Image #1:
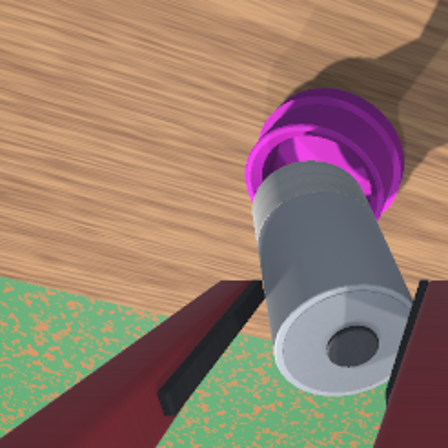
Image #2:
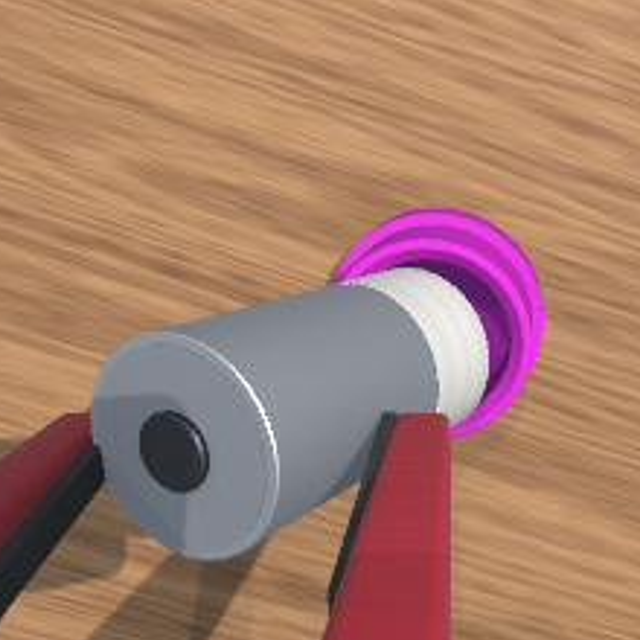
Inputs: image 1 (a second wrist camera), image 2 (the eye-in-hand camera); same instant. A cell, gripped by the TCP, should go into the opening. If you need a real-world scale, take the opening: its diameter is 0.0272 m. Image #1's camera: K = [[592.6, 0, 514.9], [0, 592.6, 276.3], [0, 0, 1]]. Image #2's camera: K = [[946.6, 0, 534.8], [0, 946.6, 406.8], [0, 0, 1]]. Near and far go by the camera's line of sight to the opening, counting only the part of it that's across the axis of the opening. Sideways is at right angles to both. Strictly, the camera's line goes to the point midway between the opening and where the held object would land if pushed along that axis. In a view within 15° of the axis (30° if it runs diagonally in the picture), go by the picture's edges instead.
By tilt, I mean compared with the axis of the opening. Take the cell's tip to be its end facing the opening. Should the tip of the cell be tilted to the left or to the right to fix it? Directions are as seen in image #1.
The tip should be tilted to the right.

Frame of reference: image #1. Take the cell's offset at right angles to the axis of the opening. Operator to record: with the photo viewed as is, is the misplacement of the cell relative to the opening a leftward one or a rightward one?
Rightward

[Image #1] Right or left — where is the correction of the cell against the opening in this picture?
Left

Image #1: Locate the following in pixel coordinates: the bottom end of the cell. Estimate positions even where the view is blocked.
x=311, y=210

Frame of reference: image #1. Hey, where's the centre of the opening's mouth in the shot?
x=314, y=190

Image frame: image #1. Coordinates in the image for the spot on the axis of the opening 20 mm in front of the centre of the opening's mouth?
x=289, y=231

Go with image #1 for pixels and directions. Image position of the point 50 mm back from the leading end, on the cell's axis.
x=352, y=344

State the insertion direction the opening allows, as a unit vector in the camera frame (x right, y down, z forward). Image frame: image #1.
[0.00, -0.57, 0.82]

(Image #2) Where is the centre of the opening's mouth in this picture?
x=427, y=344

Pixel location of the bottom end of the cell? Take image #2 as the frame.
x=414, y=351

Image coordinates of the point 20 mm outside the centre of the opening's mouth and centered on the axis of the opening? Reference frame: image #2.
x=412, y=383

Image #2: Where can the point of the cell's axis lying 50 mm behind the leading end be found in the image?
x=178, y=450

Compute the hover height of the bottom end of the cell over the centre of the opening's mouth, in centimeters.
0.80 cm

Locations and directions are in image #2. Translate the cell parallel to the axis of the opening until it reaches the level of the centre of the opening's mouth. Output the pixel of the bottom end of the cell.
x=420, y=337

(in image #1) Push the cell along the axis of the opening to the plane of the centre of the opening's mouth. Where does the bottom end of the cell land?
x=320, y=194

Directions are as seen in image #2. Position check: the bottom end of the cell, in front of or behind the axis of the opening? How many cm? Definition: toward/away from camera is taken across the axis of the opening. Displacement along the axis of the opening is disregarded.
In front, 0.06 cm

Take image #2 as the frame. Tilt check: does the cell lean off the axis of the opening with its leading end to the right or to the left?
Right

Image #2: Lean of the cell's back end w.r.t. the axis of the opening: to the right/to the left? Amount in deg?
Left, 23°
